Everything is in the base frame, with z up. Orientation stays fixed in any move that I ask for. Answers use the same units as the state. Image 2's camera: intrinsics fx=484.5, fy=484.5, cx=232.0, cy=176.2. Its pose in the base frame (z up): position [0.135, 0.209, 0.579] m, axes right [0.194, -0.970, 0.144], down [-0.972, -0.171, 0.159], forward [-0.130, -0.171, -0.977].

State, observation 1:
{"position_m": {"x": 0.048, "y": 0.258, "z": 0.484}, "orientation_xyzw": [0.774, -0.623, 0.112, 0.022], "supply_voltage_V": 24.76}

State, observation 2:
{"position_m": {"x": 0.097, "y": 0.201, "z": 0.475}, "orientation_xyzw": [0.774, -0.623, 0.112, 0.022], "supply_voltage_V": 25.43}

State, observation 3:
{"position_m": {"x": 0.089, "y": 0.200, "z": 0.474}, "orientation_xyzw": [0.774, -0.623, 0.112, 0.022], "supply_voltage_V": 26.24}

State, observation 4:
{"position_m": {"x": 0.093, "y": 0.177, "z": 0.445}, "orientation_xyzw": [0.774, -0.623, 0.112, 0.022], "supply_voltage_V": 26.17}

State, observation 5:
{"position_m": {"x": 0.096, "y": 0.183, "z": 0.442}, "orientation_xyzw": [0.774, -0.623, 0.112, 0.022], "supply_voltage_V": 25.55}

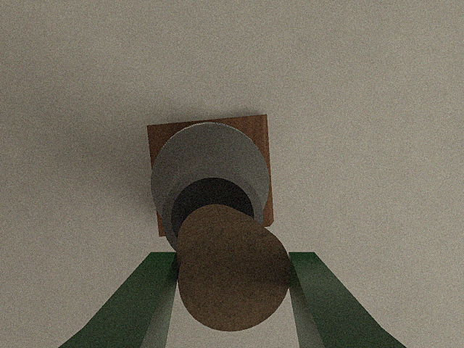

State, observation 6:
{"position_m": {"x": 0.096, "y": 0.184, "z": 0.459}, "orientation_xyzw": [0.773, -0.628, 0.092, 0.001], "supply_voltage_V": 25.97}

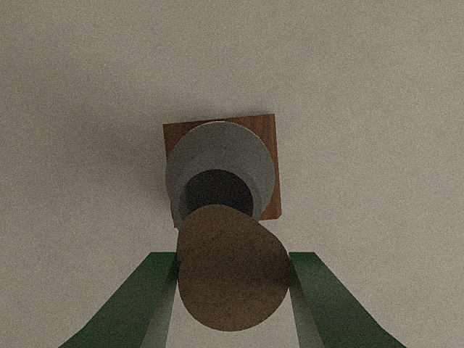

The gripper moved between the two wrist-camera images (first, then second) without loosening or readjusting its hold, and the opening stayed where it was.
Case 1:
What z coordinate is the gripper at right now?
0.459 m
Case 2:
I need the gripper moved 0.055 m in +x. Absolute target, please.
{"x": 0.151, "y": 0.184, "z": 0.459}
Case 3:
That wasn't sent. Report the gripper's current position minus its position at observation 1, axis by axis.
{"x": 0.048, "y": -0.074, "z": -0.025}
